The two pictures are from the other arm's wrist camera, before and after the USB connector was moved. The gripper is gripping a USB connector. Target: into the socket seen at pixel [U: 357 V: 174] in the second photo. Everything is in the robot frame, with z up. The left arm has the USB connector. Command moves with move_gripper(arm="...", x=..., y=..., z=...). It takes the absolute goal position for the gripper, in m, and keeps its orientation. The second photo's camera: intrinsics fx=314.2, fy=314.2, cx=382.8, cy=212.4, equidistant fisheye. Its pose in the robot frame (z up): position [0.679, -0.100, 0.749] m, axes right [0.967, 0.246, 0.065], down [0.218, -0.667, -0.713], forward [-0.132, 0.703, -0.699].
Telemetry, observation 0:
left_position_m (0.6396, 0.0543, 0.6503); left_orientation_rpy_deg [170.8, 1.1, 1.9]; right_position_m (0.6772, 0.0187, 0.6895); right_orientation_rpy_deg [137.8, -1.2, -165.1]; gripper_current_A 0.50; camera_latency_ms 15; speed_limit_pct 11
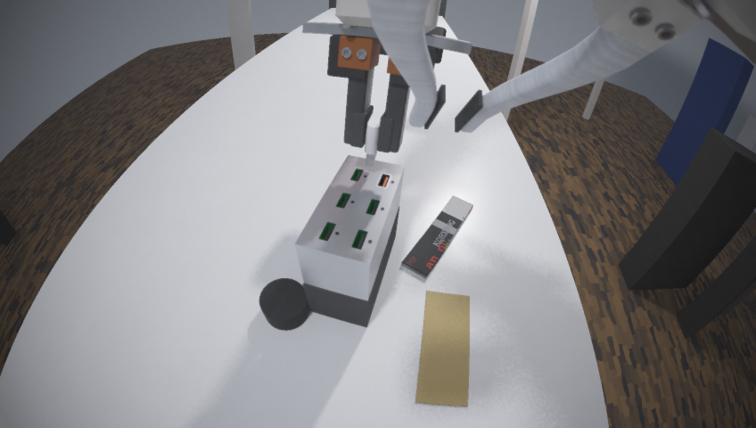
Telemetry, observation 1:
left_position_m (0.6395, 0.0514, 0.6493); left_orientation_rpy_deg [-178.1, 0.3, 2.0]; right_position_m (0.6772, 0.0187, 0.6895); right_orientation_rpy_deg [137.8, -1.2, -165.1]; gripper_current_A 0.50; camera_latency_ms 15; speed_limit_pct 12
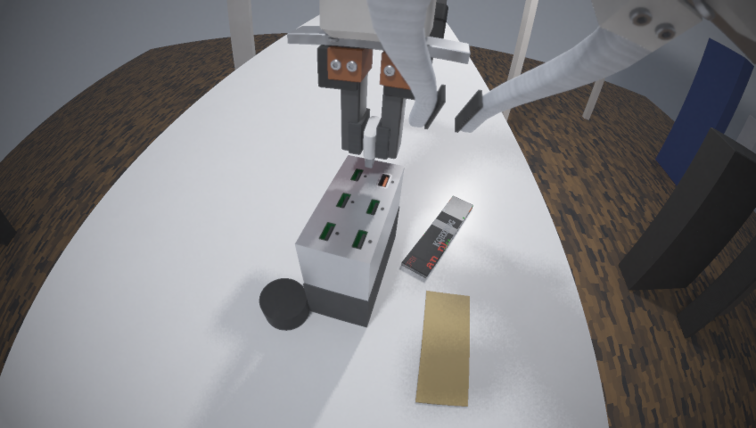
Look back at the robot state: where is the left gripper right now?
(0.6395, 0.0514, 0.6493)
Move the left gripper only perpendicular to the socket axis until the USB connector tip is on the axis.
move_gripper(arm="left", x=0.6331, y=0.0428, z=0.6493)
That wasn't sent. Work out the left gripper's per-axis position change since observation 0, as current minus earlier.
(-0.0001, -0.0029, -0.0010)
